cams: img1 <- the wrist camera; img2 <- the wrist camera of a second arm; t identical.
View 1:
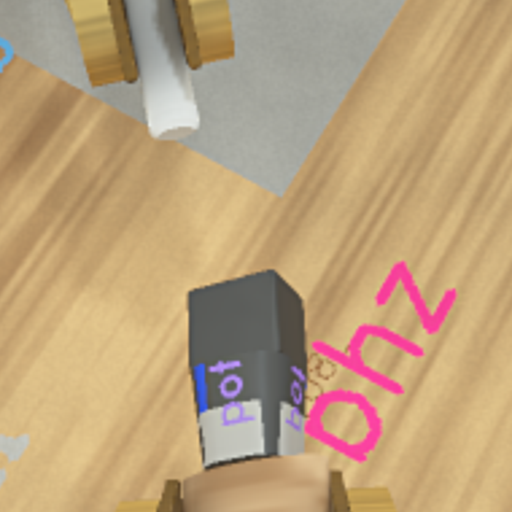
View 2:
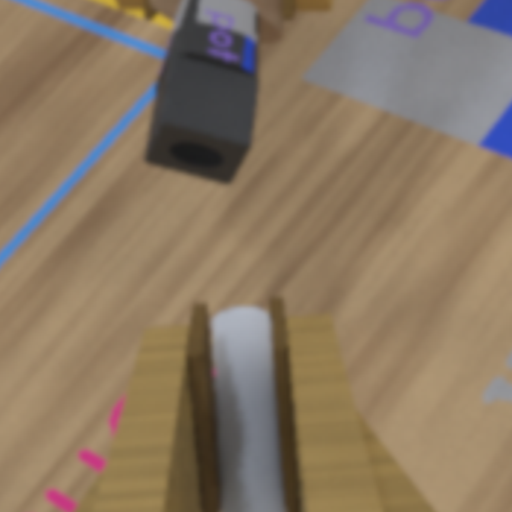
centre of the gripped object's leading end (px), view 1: (245, 294)
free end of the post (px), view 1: (176, 133)
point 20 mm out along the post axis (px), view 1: (204, 270)
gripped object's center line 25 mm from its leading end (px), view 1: (254, 492)
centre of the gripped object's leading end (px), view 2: (196, 155)
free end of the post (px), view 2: (241, 313)
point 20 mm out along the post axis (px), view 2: (232, 170)
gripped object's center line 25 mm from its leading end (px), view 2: (219, 5)
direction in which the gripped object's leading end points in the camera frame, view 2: [-0.12, 0.84, -0.53]
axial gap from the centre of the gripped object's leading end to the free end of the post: 23.7 mm
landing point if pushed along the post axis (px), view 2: (203, 321)
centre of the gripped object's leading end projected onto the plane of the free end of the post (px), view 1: (209, 131)
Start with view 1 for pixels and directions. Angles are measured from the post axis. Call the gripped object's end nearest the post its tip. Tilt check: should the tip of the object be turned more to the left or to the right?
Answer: left
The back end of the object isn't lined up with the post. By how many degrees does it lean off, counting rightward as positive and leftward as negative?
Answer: -9°
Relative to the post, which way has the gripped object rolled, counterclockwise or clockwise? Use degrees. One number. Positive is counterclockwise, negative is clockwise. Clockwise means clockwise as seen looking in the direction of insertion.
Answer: 21
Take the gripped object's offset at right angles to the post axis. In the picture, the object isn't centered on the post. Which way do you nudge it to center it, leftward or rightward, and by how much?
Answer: Leftward, 4.2 mm
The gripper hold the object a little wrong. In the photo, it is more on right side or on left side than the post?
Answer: Right side
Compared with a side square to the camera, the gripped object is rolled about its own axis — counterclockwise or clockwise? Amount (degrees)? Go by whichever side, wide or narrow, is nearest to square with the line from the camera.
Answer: counterclockwise, 24°
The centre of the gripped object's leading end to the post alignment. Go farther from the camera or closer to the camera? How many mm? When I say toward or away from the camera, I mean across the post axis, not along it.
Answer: closer, 1.2 mm
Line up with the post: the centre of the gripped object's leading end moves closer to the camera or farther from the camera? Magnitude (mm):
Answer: closer, 1.2 mm
